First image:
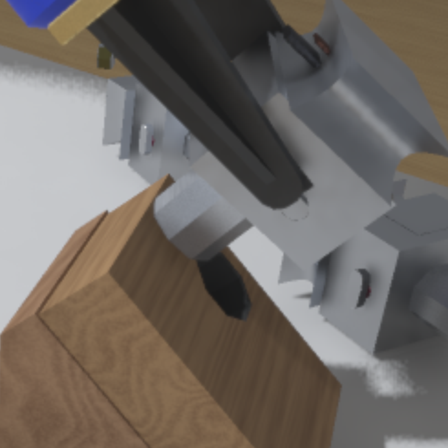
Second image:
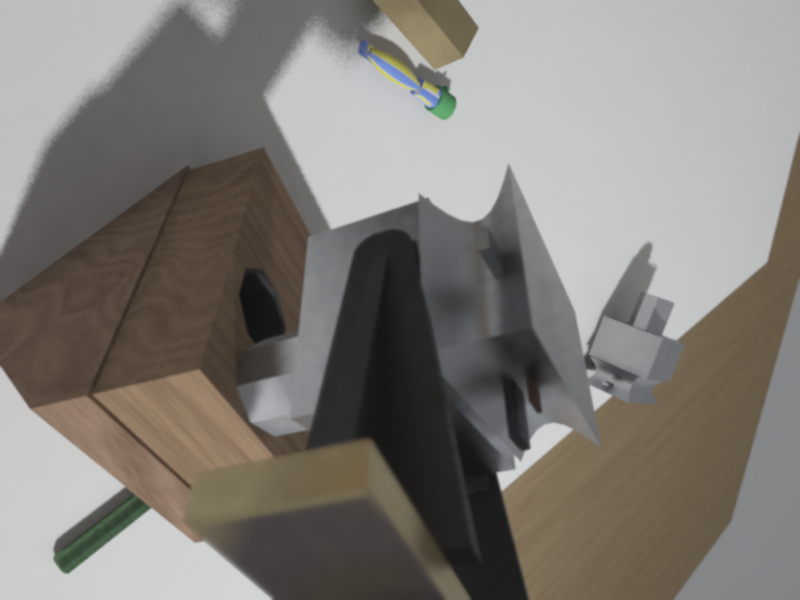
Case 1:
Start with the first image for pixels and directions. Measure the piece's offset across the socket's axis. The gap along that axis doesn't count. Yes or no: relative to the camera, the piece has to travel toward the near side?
No
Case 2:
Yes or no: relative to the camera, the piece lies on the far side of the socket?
No
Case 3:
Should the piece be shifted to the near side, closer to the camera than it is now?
No
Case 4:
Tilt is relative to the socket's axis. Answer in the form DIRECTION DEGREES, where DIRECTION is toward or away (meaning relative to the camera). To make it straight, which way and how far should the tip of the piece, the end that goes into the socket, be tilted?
away 5
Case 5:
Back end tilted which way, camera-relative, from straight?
Away from the camera.
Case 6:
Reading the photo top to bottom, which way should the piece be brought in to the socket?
Toward the bottom
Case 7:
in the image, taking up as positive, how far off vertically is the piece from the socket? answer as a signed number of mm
+20.5 mm
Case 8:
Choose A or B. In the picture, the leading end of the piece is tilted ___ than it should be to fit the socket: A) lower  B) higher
A
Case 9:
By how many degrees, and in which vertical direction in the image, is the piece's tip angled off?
7° down
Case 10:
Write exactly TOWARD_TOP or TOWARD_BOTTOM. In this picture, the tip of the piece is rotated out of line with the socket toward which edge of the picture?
TOWARD_BOTTOM
